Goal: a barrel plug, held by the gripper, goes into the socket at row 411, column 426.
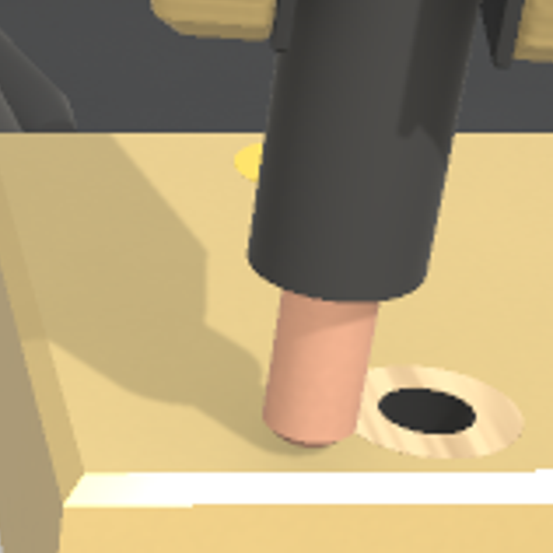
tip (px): (307, 431)
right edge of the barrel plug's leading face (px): (340, 436)
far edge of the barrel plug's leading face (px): (310, 416)
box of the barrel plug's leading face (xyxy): [274, 415, 340, 447]
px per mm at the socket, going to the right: 17.0
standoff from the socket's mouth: 0.9 mm
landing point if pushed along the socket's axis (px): (305, 444)
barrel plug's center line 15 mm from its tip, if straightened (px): (347, 197)
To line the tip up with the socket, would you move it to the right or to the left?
right
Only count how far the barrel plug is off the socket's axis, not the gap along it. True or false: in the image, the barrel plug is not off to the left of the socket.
False
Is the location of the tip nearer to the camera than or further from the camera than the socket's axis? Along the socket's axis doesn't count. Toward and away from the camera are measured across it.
nearer
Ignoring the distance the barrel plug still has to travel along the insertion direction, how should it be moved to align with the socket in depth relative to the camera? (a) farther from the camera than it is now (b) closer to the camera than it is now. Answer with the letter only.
a
